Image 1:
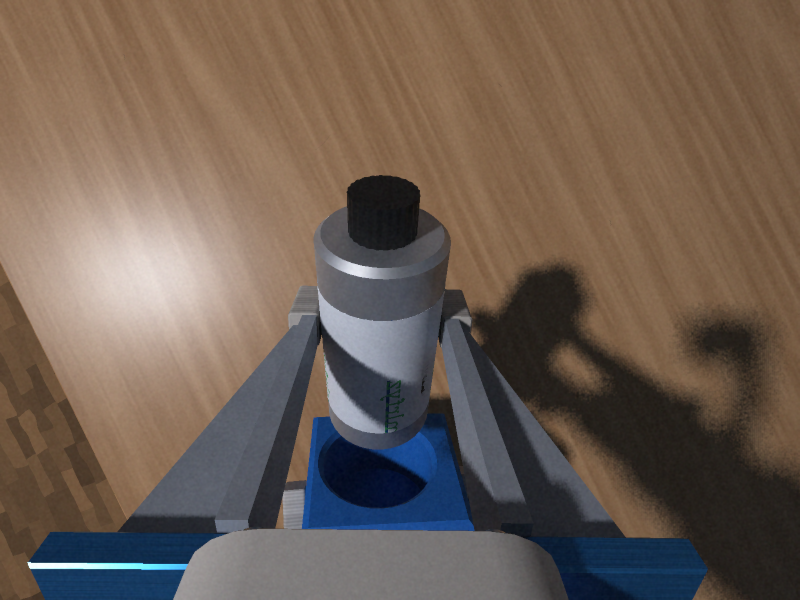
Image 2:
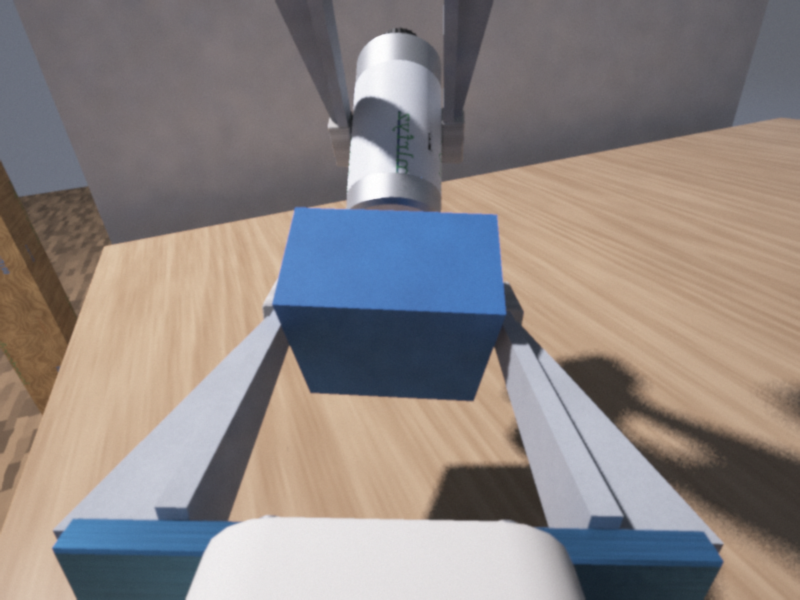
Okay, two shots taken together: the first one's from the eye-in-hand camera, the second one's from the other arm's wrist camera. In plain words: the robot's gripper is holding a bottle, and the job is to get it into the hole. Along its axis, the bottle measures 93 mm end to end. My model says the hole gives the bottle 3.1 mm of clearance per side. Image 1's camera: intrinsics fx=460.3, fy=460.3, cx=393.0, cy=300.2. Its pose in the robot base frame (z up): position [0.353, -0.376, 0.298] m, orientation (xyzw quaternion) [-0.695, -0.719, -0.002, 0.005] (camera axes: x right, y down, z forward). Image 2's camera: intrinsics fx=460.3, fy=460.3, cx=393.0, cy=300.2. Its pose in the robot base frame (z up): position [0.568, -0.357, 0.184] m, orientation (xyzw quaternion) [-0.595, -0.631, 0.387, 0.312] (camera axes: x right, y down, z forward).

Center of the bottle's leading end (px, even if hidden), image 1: (378, 408)
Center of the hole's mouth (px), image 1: (377, 458)
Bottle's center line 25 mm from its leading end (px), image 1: (379, 366)
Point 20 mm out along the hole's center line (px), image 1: (378, 420)
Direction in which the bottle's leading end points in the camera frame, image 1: [-0.04, 0.76, 0.65]
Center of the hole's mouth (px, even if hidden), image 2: (389, 269)
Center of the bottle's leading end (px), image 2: (393, 226)
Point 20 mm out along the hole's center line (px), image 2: (392, 228)
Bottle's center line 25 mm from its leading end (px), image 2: (395, 172)
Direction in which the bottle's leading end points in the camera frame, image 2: [-0.03, 0.95, -0.31]
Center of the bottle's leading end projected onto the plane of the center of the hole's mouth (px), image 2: (389, 274)
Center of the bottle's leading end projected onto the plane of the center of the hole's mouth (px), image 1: (377, 453)
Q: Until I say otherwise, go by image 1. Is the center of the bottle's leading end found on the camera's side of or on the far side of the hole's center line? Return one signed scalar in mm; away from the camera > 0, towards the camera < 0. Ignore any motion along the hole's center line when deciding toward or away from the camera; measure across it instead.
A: 2.6
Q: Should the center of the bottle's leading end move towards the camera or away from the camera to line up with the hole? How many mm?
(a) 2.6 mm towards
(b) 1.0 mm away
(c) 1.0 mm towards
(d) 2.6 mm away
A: a
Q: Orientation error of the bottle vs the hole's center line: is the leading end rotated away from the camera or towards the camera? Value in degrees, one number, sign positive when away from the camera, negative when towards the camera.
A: 15
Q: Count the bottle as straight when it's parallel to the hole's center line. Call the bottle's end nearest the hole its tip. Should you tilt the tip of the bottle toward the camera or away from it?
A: toward
